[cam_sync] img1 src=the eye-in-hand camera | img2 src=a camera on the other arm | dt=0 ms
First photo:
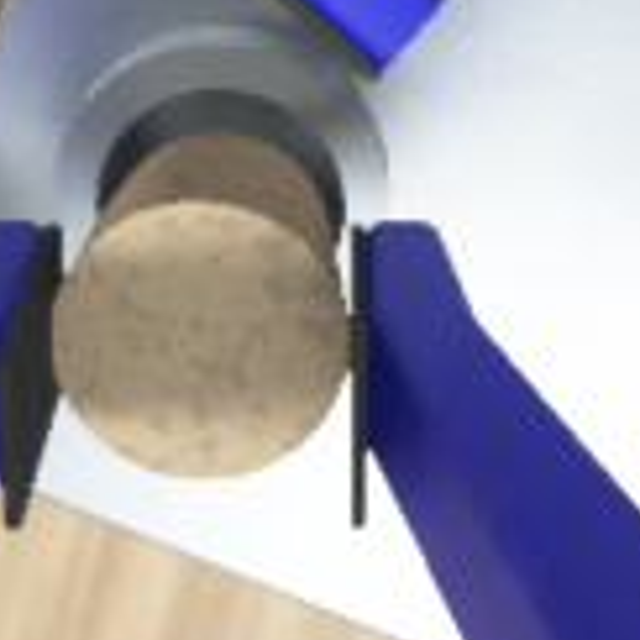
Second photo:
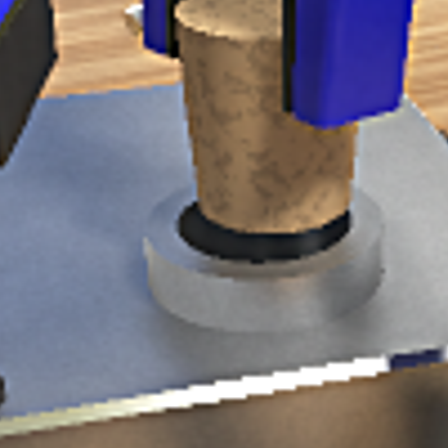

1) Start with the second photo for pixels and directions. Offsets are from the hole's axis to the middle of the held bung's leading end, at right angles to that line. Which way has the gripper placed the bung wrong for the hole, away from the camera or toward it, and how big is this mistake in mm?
Away from the camera, 1.1 mm.
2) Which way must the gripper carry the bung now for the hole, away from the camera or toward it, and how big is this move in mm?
Toward the camera, 1.1 mm.
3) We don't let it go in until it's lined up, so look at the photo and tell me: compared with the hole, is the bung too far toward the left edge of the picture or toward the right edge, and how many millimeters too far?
Toward the right edge, 1.3 mm
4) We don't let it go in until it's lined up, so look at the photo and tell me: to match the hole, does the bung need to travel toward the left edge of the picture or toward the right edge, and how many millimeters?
Toward the left edge, 1.3 mm
